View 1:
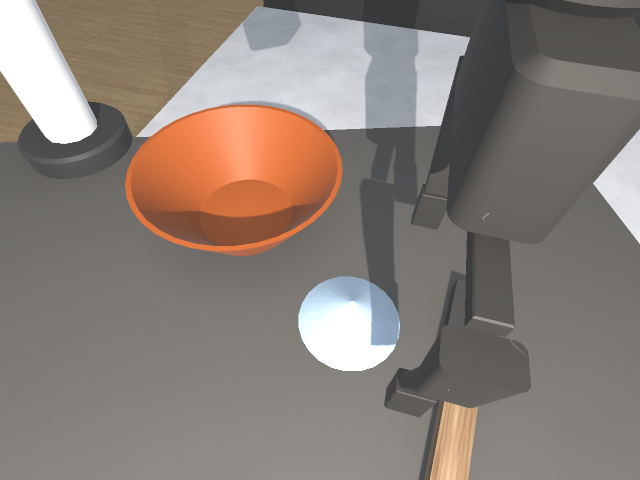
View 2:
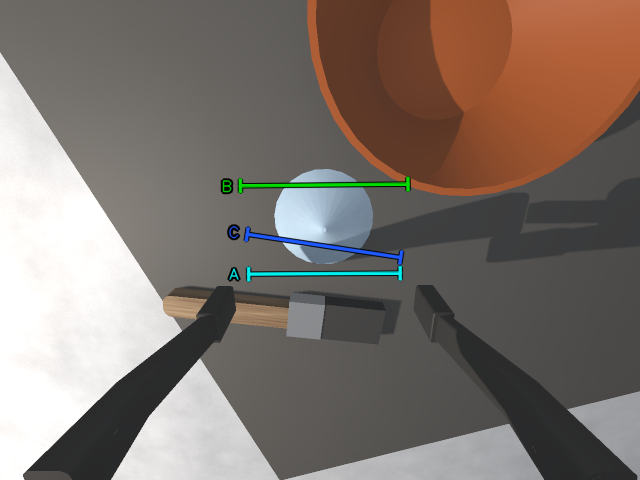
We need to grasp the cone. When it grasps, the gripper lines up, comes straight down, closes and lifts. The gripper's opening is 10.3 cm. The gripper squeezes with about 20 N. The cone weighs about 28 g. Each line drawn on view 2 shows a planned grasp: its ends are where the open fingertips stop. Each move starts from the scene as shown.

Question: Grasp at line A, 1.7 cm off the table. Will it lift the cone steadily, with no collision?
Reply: No

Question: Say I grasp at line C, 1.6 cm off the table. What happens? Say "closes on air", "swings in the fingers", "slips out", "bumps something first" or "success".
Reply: slips out
